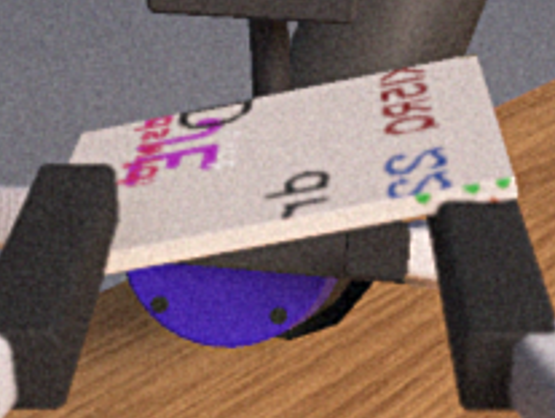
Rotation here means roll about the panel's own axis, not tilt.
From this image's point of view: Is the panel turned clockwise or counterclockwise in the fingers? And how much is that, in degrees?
Counterclockwise, 13 degrees
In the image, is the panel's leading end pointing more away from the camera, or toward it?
Away
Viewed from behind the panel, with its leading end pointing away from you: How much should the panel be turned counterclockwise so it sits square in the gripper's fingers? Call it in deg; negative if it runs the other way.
-13
